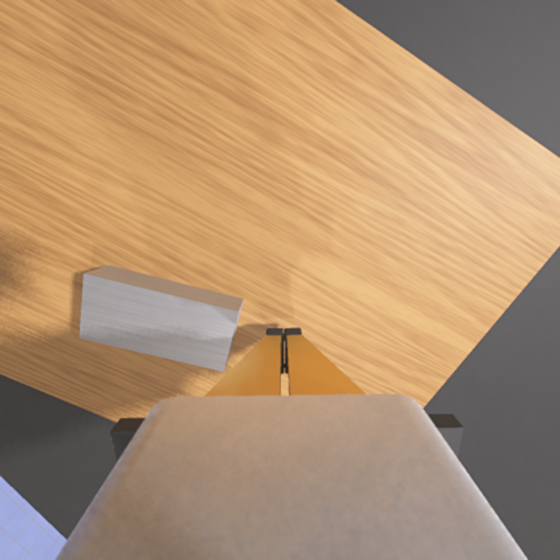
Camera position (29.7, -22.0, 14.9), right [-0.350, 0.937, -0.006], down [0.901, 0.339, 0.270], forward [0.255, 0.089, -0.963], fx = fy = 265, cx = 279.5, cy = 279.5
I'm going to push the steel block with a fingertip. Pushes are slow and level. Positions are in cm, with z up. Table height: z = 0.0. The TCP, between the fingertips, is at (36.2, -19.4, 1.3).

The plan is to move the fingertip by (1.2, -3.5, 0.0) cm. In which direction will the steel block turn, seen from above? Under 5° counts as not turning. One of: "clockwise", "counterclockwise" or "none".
none

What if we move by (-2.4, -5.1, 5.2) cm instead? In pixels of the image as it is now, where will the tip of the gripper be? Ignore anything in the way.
(170, 298)

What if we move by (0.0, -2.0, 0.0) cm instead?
(250, 322)

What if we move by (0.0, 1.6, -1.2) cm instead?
(307, 333)
